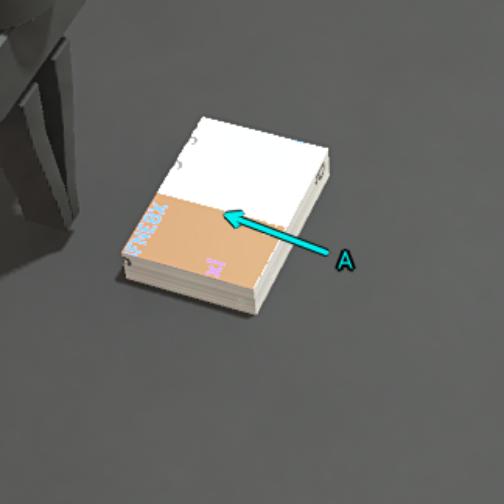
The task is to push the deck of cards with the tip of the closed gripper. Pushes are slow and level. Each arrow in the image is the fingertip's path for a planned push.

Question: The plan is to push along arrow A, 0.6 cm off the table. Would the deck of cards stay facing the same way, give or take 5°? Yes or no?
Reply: Yes
